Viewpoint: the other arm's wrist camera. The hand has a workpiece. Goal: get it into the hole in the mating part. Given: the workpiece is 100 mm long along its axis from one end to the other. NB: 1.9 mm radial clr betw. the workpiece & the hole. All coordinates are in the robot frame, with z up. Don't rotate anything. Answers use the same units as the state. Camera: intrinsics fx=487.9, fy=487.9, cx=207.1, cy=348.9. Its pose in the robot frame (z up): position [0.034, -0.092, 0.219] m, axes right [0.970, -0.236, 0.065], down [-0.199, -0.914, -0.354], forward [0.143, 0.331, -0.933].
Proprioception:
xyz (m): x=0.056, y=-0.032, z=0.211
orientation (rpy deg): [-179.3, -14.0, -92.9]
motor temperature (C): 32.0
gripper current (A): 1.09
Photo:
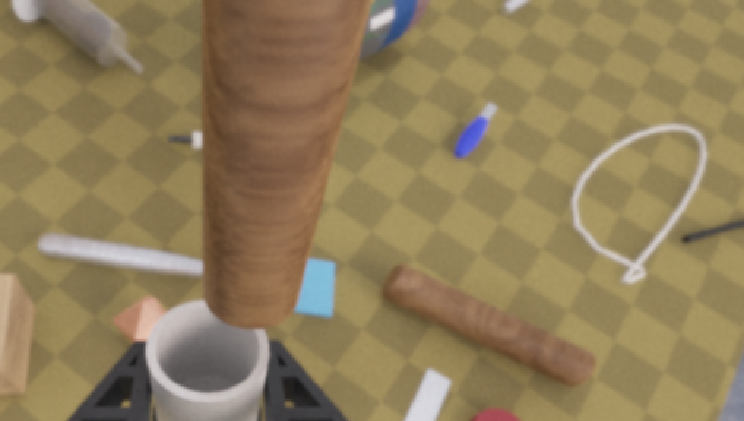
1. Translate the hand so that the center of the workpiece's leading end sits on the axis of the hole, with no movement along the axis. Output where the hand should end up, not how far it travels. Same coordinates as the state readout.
x=0.047, y=-0.034, z=0.211

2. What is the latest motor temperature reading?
32.0 C
